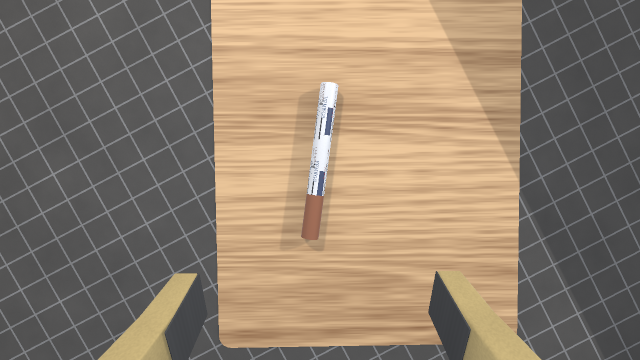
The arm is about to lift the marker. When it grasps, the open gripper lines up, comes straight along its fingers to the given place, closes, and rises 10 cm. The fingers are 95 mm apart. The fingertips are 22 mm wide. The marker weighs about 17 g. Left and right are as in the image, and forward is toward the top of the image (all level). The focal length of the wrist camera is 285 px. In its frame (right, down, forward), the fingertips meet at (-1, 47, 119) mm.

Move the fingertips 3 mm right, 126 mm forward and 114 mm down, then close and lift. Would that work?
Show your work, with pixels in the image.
Open fingertips: (261, 76) and (380, 75)
Their height above the table: 37 mm
Way in: clear.
Between the pads: nothing. They close 18 mm short of it.
Answer: No

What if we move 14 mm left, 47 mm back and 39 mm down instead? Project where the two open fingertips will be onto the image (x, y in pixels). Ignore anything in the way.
(208, 346) and (377, 344)

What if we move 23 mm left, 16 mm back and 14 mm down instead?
(167, 315) and (370, 313)

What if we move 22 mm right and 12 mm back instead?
(257, 322) and (483, 319)

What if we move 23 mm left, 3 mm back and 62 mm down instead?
(205, 256) and (355, 255)

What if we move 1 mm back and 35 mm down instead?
(229, 267) and (405, 265)

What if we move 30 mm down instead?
(226, 269) and (408, 267)

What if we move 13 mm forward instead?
(203, 264) and (432, 262)
